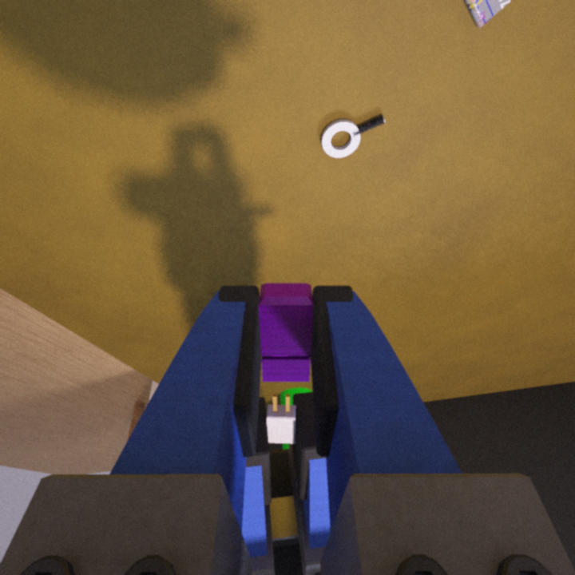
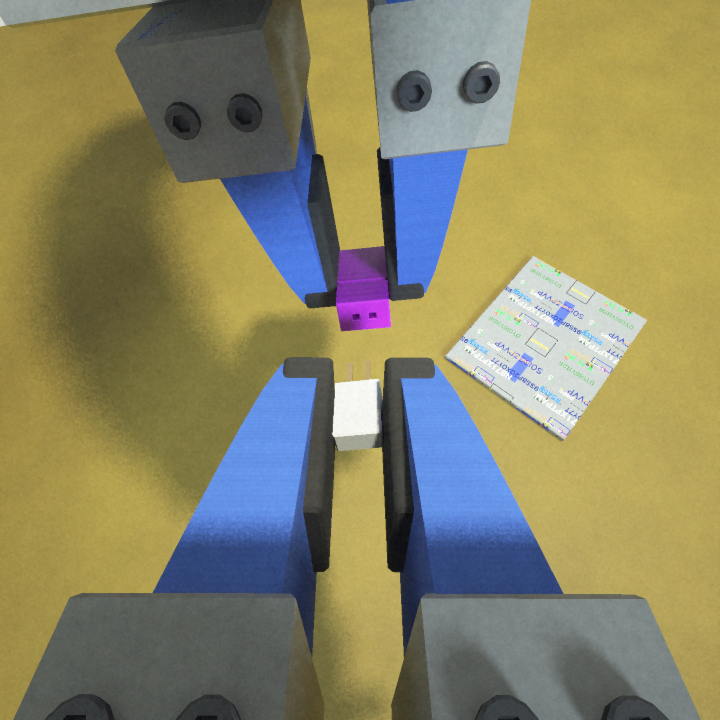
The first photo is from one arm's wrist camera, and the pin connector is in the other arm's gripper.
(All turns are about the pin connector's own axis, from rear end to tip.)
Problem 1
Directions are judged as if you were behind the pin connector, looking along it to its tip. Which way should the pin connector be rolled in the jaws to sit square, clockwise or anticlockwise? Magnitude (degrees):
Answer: 8° clockwise
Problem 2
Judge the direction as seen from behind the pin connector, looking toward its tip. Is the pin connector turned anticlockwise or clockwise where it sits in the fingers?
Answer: anticlockwise
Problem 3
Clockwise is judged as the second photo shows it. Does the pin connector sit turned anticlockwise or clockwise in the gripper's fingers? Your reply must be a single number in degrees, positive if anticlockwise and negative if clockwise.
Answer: 8
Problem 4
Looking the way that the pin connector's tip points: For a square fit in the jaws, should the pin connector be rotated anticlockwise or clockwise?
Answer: clockwise
